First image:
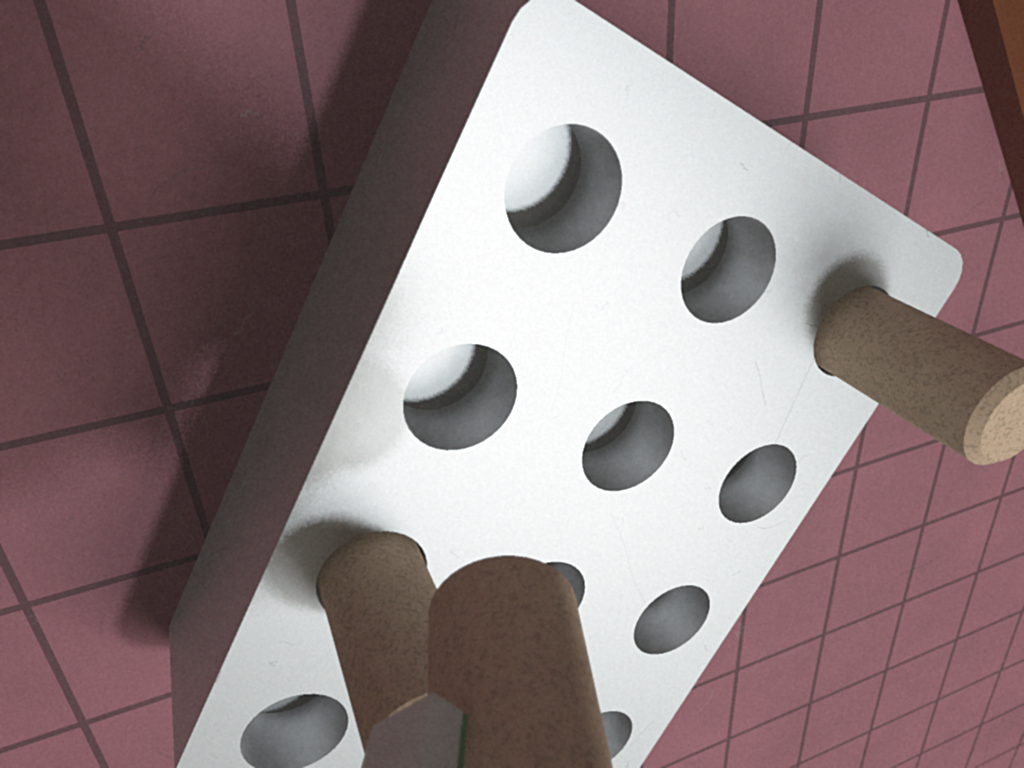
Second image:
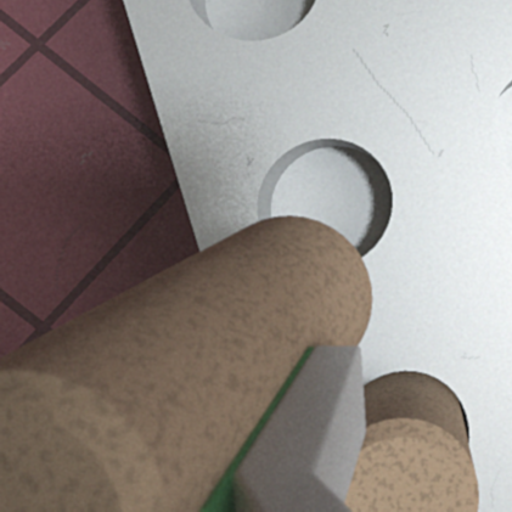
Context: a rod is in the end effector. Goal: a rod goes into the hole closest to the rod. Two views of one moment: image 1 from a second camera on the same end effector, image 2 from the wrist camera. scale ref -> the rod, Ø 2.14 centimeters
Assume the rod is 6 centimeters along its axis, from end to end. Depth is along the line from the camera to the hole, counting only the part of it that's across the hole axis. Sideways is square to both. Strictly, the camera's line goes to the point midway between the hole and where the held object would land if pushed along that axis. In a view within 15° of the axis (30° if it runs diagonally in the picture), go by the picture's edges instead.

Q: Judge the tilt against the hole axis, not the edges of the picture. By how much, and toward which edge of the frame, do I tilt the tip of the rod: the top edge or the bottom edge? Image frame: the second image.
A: 12° toward the bottom edge
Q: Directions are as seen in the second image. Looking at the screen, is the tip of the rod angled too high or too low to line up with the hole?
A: Too high
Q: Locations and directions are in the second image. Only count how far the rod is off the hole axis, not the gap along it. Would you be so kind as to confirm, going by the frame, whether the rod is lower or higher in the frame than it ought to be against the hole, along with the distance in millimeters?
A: Lower, 12.8 mm
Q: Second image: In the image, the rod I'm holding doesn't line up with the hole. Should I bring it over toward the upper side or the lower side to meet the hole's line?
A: upper
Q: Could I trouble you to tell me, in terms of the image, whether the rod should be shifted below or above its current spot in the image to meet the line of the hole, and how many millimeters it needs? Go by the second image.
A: Above, 12.8 mm
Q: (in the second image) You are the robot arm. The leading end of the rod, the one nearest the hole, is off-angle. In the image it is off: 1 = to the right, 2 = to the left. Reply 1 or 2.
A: 1
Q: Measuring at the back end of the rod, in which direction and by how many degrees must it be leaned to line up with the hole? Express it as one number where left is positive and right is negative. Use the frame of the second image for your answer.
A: -12°
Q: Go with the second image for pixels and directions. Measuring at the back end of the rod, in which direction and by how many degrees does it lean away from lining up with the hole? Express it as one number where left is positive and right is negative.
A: +12°
